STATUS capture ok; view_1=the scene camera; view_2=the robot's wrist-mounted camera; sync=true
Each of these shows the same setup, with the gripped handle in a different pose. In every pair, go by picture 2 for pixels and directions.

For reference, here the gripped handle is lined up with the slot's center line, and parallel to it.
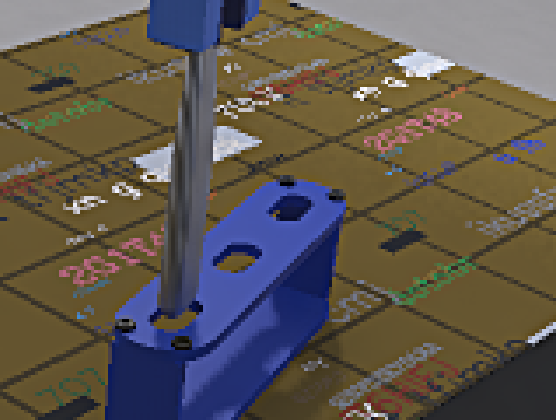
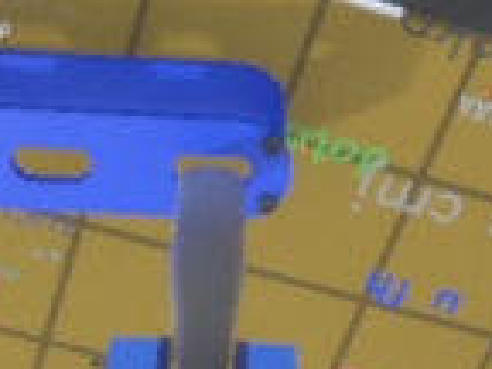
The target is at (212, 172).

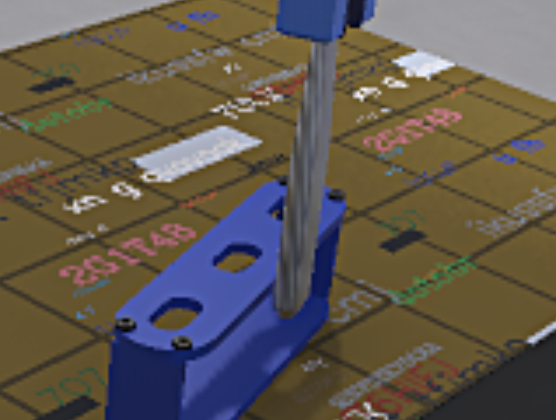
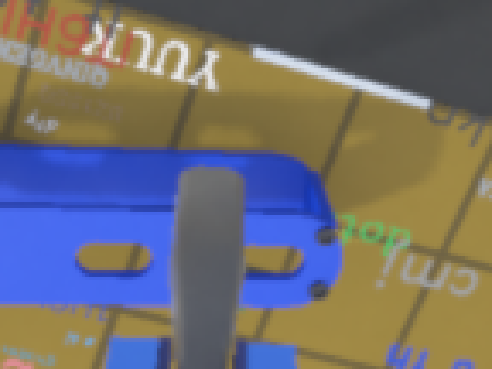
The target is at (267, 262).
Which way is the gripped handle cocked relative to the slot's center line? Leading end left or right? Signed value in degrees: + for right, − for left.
5.9
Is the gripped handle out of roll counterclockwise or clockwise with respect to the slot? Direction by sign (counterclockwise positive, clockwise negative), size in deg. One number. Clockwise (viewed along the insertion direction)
1.4
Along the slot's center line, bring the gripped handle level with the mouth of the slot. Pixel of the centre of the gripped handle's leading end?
(211, 172)

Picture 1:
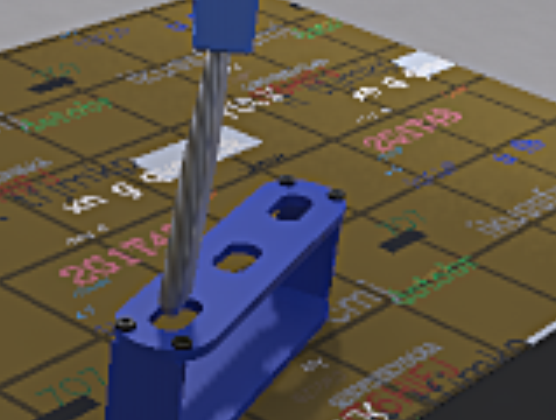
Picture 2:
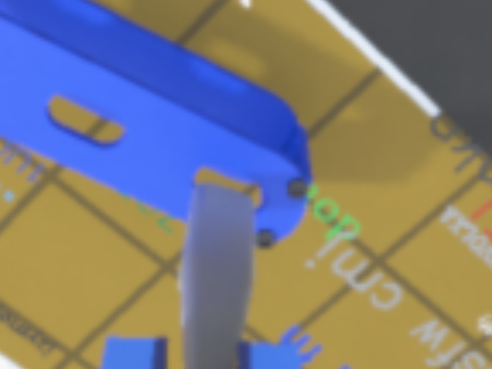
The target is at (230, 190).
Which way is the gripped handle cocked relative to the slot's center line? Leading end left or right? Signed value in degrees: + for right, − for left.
1.4
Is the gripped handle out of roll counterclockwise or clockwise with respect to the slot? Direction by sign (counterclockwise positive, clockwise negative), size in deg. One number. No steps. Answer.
9.6
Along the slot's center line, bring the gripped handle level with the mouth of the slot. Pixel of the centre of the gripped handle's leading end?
(224, 193)

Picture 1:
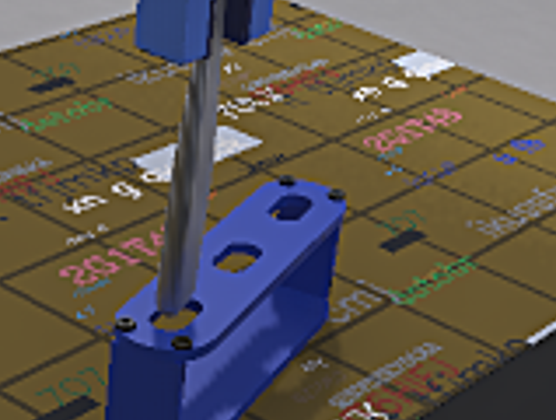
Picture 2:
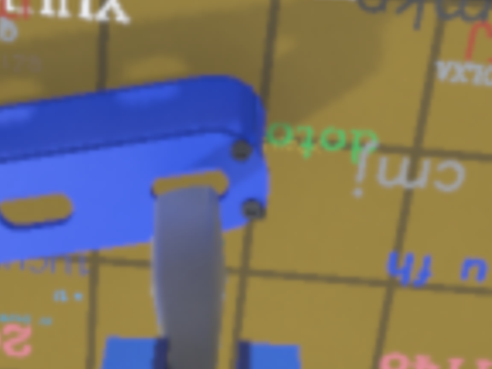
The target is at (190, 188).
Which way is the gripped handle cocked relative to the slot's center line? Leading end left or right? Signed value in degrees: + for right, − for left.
-3.1
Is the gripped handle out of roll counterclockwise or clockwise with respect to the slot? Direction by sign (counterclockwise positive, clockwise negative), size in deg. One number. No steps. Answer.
0.8
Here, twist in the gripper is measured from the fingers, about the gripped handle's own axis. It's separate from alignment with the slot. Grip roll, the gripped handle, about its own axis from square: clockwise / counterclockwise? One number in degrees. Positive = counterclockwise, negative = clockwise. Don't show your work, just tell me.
13.5
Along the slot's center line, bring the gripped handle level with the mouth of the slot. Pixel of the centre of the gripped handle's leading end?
(186, 194)

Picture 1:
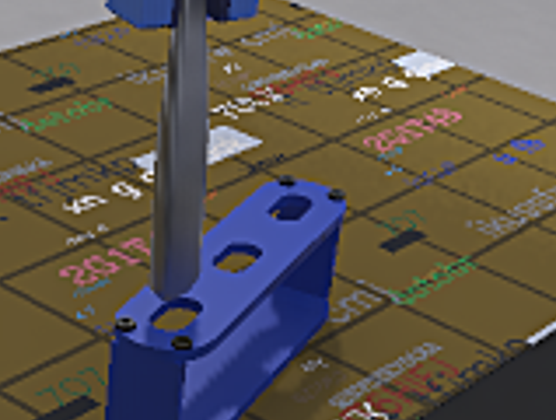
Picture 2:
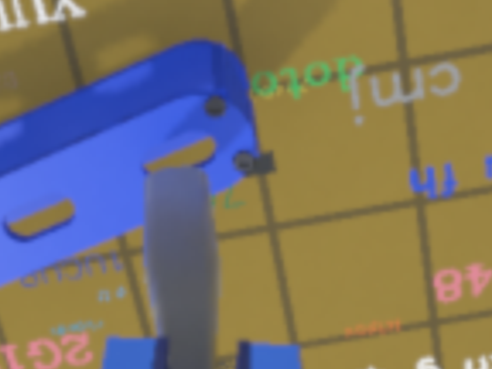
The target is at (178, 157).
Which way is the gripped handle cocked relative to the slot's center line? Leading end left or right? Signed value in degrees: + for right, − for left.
-3.0
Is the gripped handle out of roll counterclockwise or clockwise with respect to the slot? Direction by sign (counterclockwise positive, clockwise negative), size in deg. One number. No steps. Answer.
-19.9
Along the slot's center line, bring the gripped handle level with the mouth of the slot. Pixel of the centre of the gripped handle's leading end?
(175, 166)
